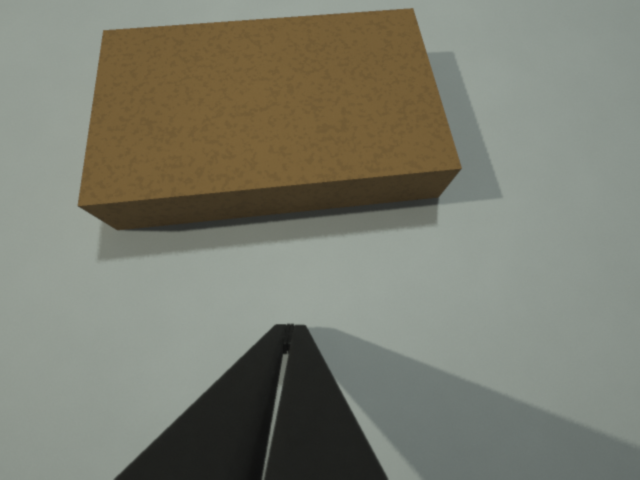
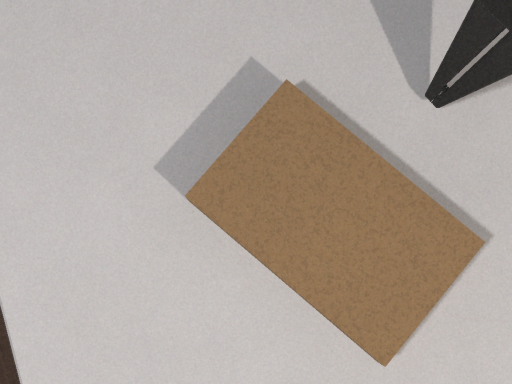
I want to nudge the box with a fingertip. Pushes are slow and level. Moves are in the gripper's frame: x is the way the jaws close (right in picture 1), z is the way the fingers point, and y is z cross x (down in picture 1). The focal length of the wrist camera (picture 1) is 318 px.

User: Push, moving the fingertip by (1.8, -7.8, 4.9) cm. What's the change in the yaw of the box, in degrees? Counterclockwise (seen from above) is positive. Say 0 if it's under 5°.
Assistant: 21
